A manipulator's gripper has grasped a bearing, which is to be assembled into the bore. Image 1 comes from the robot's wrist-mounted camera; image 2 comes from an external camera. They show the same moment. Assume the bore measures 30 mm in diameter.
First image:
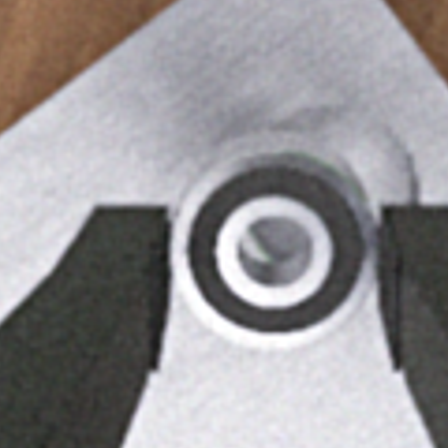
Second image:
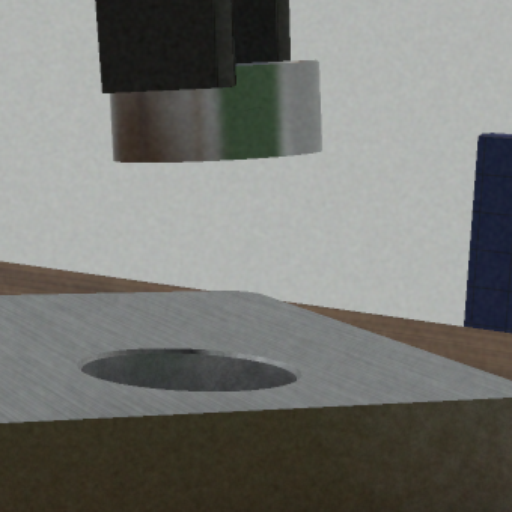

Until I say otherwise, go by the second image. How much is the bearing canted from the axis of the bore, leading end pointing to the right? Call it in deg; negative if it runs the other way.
5
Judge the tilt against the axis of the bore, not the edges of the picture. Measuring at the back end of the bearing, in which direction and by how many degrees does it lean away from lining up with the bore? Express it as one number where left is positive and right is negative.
+5°
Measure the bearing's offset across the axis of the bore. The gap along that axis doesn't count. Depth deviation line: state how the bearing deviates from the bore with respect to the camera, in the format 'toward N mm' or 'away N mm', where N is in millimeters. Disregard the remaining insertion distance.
away 9.6 mm
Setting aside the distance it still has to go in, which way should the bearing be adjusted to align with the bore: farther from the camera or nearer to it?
Nearer
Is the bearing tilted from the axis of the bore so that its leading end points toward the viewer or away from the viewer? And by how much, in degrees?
1 degree toward
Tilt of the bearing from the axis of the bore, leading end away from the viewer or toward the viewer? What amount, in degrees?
1 degree toward
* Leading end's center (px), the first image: (273, 226)
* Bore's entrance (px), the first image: (330, 195)
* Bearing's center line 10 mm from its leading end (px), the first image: (274, 246)
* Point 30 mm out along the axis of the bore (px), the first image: (340, 230)
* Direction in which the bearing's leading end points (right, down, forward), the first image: [0.00, -0.20, 0.98]
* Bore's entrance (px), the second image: (189, 368)
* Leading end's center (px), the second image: (217, 155)
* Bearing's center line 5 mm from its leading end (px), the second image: (216, 119)
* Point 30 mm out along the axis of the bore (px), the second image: (199, 152)
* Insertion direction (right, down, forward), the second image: [-0.04, 0.98, 0.19]
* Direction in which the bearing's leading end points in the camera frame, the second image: [0.05, 0.98, 0.17]
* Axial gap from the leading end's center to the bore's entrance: 29.0 mm
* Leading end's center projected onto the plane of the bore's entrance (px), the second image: (208, 357)
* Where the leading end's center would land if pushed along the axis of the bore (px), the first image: (272, 193)
